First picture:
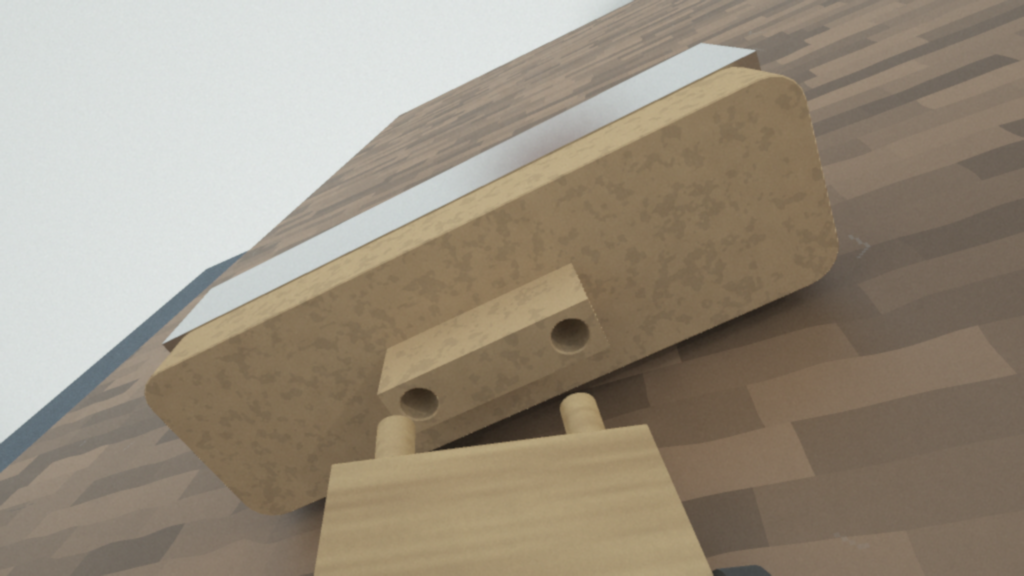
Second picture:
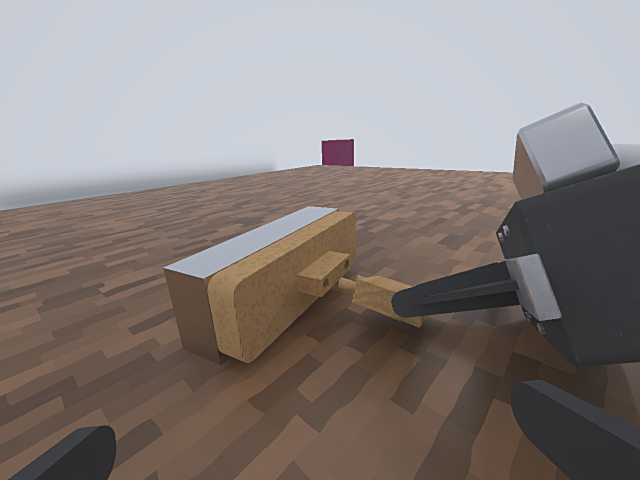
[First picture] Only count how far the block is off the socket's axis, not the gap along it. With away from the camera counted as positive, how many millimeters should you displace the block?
-2.6 mm
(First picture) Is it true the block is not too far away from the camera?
No
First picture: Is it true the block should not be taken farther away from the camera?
Yes
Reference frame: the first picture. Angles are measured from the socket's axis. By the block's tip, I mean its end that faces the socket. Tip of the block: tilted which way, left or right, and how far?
2° to the left
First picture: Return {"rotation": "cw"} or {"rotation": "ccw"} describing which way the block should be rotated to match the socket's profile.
{"rotation": "ccw"}
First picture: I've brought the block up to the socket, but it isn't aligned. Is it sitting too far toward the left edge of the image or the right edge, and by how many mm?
The left edge, 1.6 mm
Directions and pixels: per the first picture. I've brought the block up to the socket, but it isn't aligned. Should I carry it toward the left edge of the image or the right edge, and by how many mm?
The right edge, 1.6 mm
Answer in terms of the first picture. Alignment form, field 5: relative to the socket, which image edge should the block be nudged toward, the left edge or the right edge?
Right edge
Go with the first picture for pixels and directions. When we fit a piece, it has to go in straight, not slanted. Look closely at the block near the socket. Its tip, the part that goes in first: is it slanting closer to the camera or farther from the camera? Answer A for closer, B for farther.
A
